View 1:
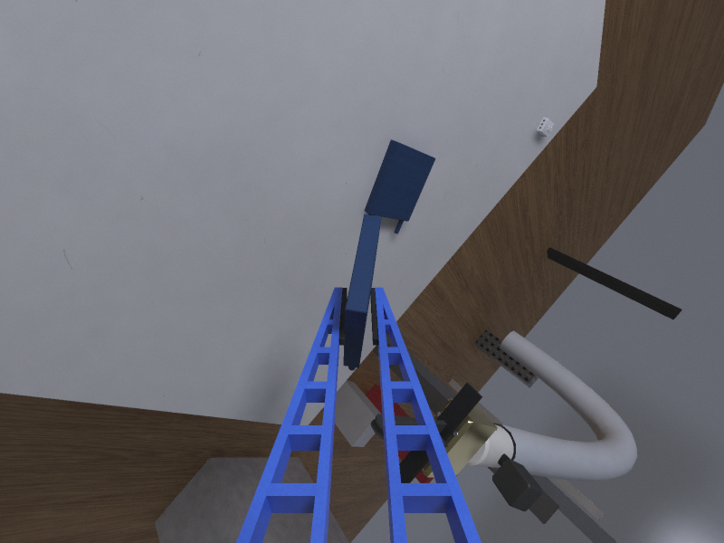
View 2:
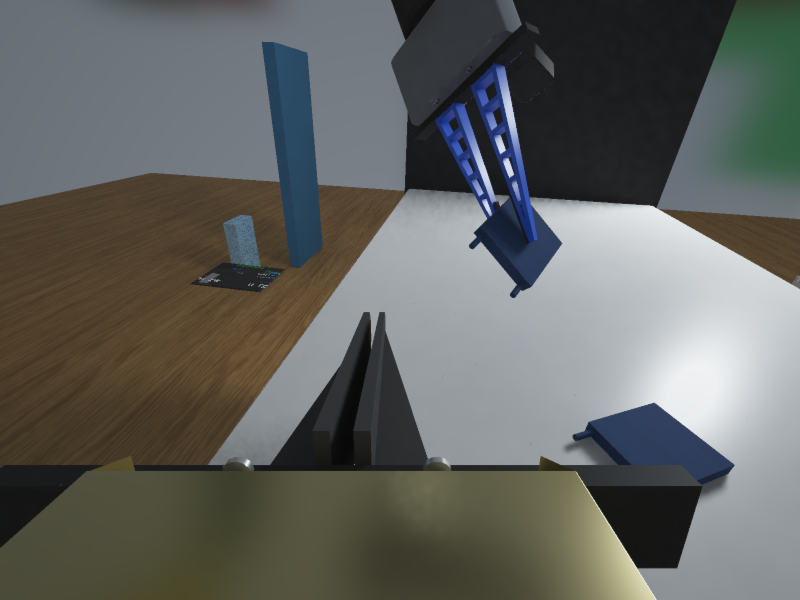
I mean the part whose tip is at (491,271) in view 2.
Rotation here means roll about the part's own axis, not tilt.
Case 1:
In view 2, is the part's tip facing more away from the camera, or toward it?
toward
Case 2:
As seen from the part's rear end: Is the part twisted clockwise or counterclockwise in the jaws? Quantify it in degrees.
clockwise, 9°
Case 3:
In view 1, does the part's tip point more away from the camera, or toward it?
away
